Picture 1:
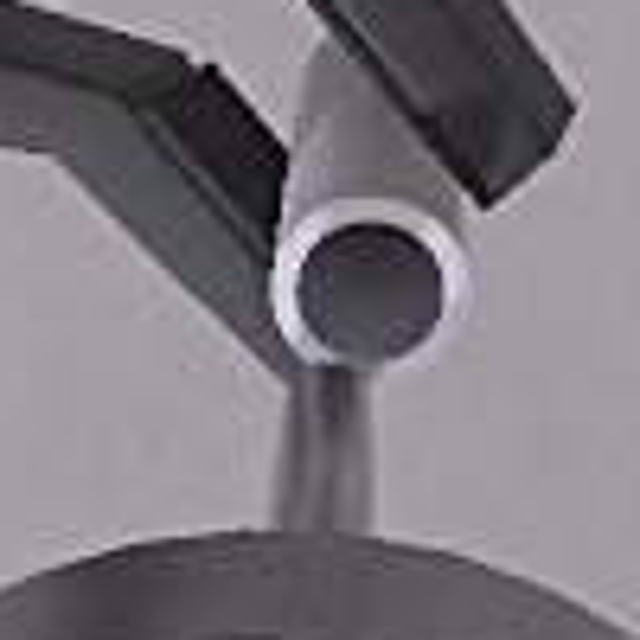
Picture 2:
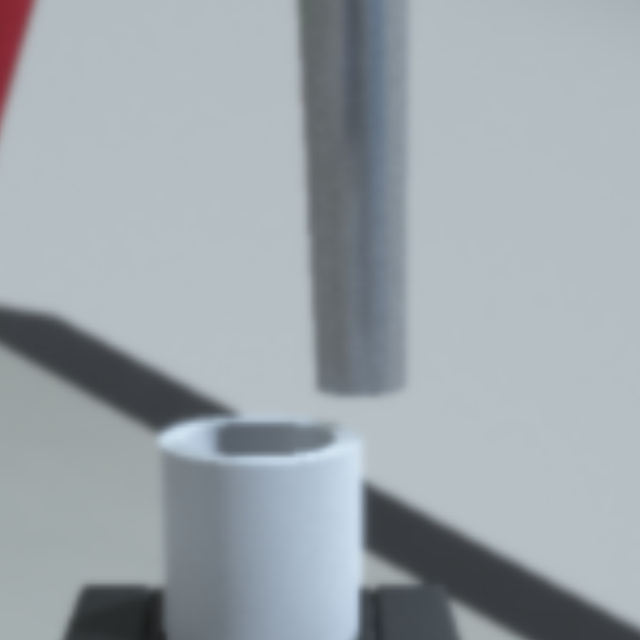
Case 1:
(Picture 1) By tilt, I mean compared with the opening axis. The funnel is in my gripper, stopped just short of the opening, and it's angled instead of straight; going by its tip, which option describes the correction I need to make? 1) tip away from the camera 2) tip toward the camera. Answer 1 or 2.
2
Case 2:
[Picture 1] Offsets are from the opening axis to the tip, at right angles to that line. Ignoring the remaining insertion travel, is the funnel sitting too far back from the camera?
Yes.
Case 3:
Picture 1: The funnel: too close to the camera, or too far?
Too far
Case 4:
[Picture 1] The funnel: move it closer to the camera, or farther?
Closer
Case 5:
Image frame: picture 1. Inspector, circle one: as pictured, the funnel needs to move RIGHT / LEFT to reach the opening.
Right
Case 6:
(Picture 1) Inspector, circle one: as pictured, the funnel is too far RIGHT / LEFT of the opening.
Left
